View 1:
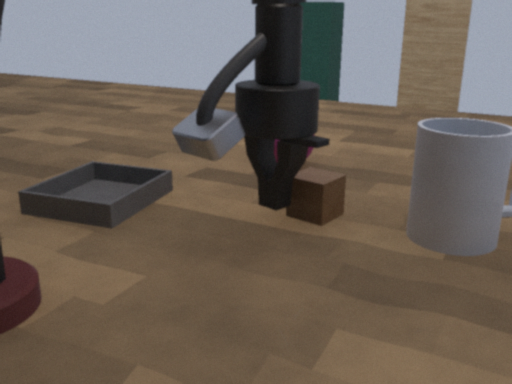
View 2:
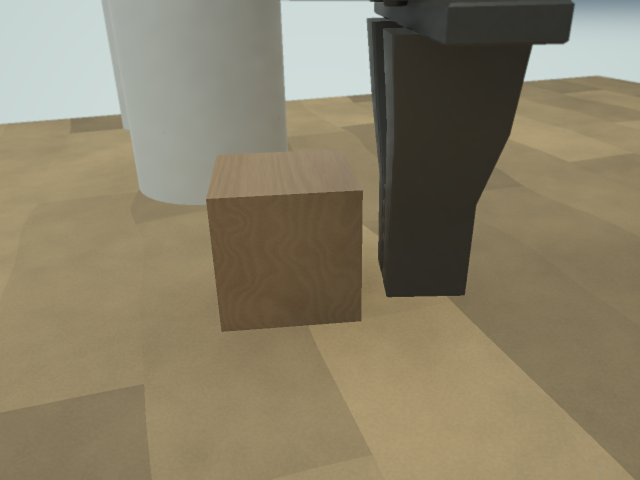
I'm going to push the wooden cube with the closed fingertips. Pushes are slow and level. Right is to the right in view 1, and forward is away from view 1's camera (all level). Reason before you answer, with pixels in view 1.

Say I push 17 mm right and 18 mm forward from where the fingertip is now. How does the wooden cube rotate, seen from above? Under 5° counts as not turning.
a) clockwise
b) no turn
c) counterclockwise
Center of mass: [315, 195]
Path: [274, 205] to [290, 199]
Looking along the push, its line passes 20 mm left of the center of mass.
Pushing on the left turns it clockwise.
Answer: a
